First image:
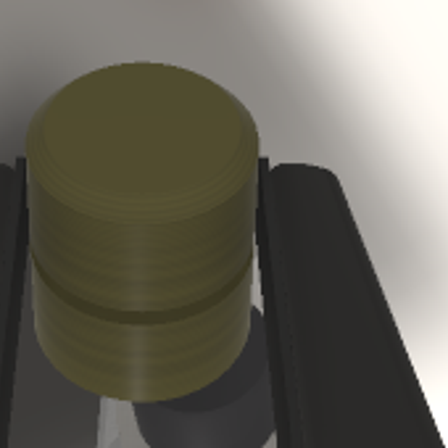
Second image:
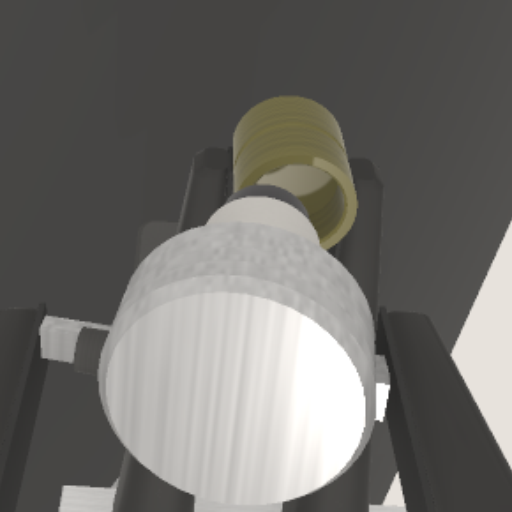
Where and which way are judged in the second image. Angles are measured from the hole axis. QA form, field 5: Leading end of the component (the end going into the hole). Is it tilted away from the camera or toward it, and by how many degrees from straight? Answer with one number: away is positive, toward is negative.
6°
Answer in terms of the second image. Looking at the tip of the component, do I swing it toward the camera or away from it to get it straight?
Toward
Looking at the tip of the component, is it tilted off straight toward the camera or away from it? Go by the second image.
Away
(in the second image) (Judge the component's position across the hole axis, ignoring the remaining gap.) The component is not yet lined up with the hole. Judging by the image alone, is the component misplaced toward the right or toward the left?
Toward the left
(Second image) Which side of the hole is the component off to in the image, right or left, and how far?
Left, 6 mm
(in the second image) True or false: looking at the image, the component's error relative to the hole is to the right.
False
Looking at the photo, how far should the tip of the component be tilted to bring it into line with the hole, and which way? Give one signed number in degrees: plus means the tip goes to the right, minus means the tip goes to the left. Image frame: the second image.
-7°
